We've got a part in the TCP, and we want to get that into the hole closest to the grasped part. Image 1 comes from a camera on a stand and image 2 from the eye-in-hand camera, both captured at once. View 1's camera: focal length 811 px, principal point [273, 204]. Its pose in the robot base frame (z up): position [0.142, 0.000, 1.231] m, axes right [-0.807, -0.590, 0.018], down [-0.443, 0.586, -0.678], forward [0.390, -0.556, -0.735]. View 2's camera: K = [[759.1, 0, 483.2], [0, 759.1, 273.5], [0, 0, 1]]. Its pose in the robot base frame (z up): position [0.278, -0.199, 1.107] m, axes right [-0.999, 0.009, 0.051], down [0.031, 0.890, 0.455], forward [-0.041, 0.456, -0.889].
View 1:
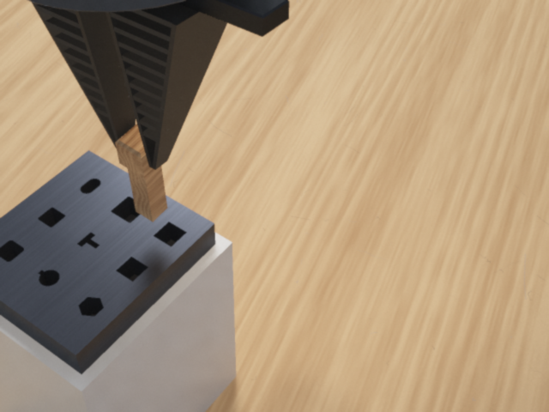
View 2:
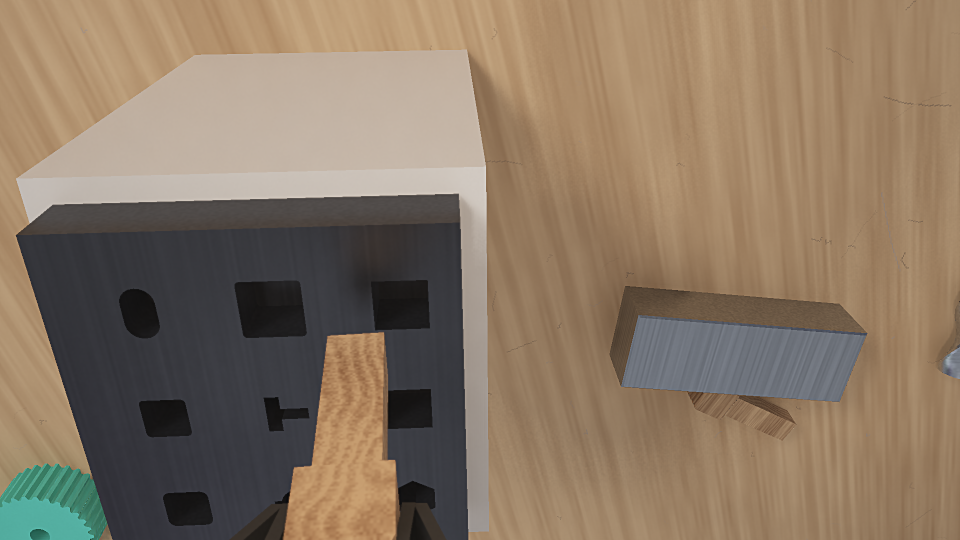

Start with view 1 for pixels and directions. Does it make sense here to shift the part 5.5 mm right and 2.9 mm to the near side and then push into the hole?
No. Tilt the part's back end 5 degrees to the far side, pivoting on its tip. Then make that move, and push it straight in.
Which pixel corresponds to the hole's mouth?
[170, 234]
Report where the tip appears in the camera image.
[151, 210]
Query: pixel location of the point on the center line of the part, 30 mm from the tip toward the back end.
[142, 156]
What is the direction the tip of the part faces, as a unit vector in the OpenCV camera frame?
[-0.02, 0.61, 0.79]
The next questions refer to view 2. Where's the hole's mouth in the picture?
[400, 305]
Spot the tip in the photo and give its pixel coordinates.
[358, 355]
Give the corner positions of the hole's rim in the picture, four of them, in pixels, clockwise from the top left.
[370, 281], [427, 279], [430, 328], [375, 330]
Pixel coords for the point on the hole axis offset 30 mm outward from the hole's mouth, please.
[389, 423]
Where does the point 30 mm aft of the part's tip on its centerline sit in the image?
[348, 514]
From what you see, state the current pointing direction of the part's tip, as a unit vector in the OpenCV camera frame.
[-0.10, -0.52, 0.85]
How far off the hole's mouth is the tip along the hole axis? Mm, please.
11.1 mm
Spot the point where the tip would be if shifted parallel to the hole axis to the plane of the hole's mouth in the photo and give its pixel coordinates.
[365, 317]
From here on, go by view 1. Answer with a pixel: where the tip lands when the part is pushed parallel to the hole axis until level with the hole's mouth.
[154, 230]
